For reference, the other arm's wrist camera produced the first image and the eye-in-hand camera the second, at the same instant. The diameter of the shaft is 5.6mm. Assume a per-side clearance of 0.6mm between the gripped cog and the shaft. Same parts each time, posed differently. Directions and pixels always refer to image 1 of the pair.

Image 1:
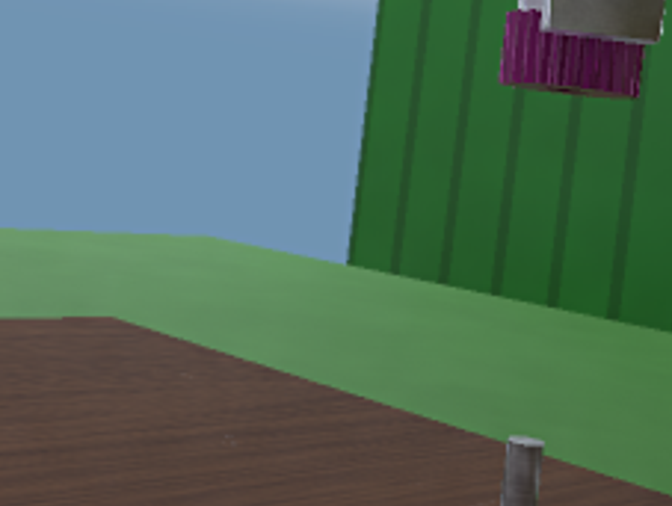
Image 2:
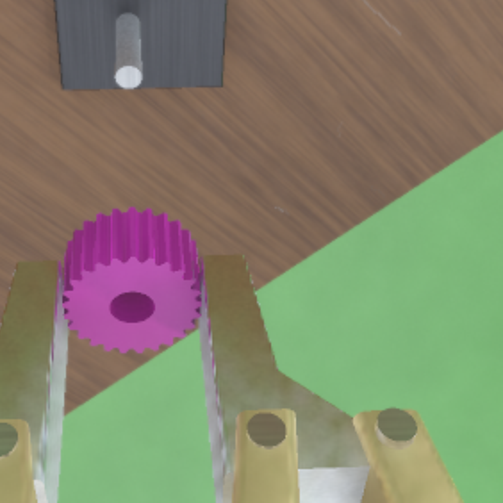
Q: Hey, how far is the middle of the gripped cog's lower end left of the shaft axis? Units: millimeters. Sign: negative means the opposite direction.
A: 0.0

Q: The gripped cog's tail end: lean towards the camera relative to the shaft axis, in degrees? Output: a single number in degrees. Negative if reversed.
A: 0

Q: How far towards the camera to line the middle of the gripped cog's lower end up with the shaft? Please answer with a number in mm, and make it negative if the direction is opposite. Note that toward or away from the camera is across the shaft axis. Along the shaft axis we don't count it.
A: 0.0
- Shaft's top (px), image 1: (526, 440)

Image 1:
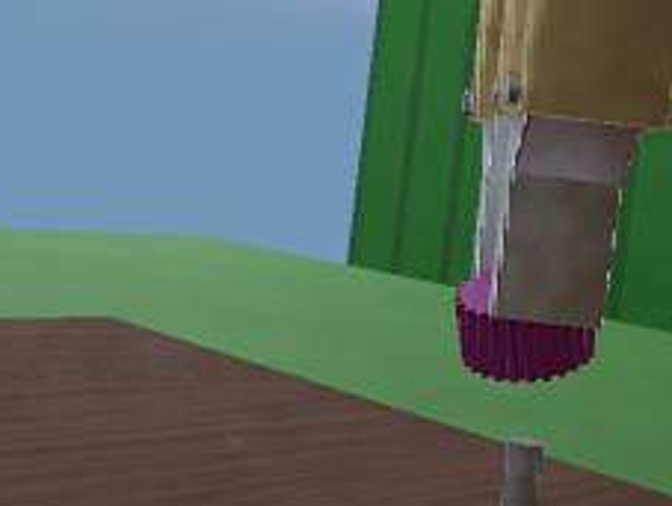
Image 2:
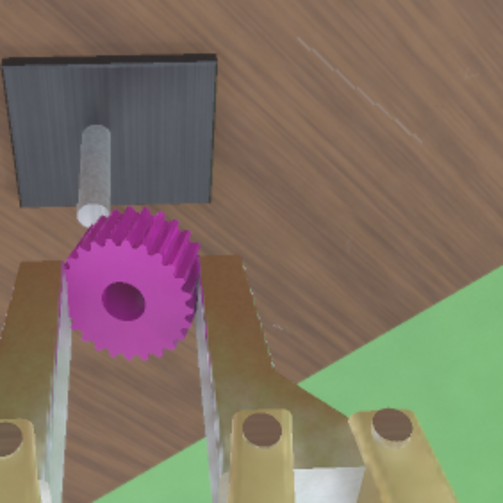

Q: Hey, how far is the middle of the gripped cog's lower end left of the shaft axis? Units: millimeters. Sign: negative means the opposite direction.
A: 1.3

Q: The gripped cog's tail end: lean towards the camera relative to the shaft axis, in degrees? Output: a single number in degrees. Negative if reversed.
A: 19

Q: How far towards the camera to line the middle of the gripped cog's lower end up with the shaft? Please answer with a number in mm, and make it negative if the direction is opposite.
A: 8.0
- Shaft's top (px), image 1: (526, 440)

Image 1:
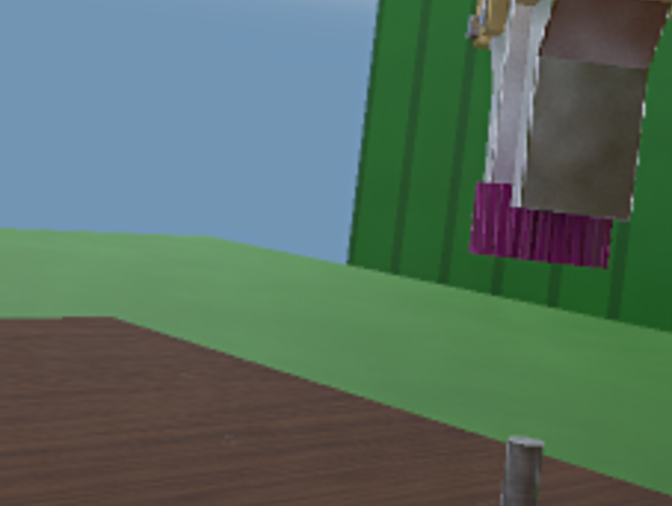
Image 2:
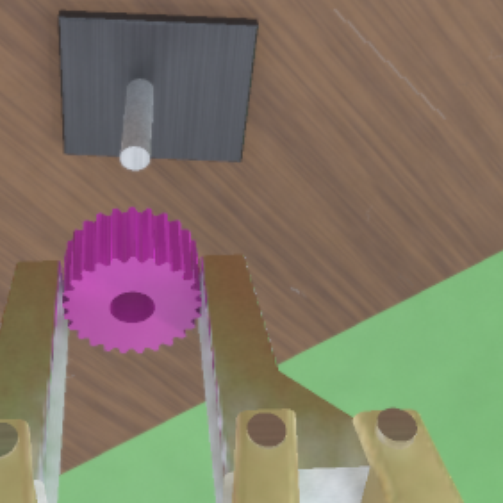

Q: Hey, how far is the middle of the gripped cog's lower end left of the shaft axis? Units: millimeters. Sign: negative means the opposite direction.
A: 1.5

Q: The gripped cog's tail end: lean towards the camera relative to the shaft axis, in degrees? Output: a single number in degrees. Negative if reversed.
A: -3

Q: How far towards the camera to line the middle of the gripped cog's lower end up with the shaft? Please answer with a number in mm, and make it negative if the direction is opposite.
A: 0.5
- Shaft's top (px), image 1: (526, 440)

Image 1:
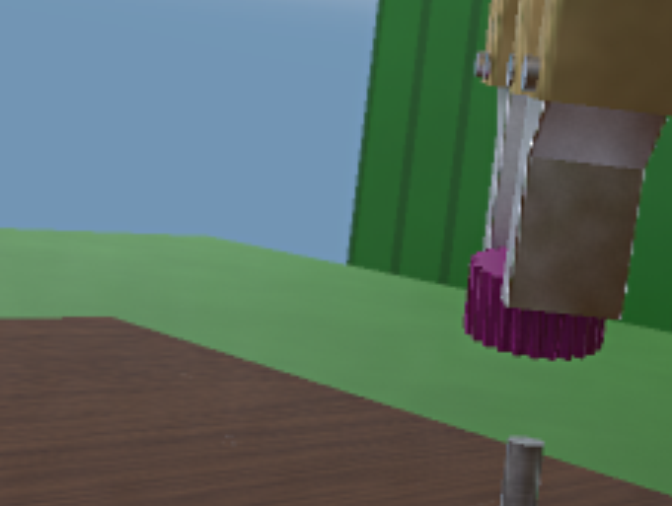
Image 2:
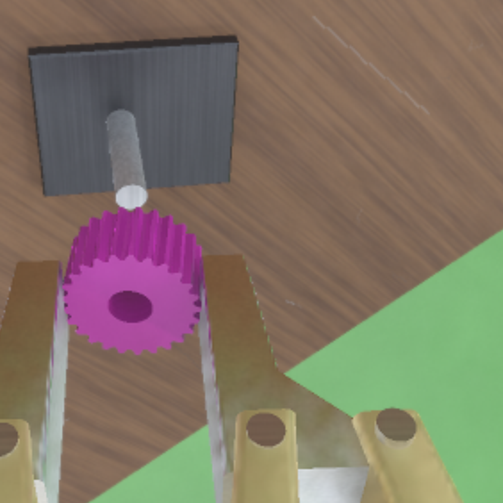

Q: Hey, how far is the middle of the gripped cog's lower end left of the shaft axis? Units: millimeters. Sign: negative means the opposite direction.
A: 1.0

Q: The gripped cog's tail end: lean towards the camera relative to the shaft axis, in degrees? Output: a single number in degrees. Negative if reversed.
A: 11

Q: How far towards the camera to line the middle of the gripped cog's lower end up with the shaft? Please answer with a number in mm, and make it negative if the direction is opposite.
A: -0.7
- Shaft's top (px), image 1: (526, 440)
